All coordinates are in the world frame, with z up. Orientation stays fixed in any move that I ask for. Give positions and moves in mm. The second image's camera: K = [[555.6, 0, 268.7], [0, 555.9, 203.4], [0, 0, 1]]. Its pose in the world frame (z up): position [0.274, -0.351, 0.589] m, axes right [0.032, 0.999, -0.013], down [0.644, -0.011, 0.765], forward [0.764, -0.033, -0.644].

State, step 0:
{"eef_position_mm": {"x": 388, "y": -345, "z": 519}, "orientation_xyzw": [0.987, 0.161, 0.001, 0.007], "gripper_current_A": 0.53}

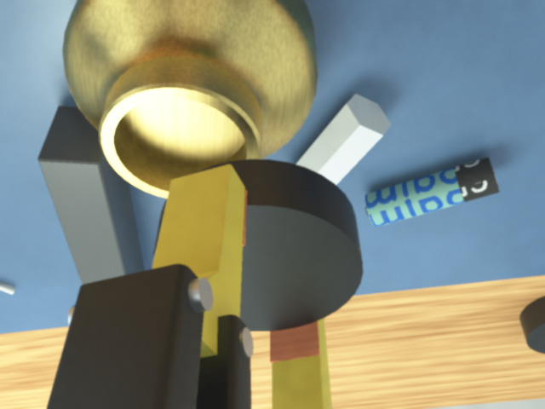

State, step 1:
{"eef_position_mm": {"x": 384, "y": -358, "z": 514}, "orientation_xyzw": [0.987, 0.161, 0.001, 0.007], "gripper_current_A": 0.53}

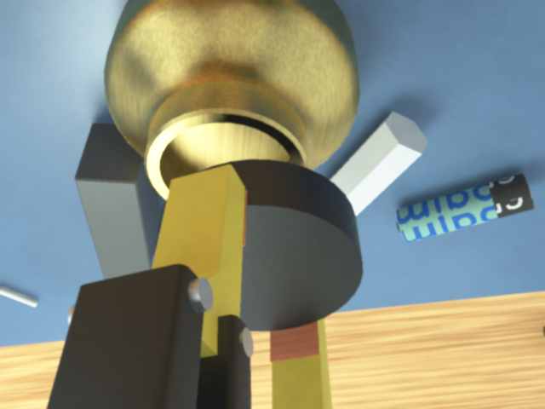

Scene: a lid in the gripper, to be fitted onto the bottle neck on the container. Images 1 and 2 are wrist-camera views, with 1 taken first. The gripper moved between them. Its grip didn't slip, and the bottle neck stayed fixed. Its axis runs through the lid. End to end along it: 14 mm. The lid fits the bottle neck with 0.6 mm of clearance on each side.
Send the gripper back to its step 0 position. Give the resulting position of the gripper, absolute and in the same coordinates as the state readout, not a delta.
{"x": 388, "y": -345, "z": 519}
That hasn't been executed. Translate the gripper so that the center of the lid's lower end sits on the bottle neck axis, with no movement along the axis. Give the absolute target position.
{"x": 382, "y": -367, "z": 514}
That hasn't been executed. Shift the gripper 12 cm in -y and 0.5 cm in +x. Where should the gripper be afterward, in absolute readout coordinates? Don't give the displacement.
{"x": 389, "y": -478, "z": 514}
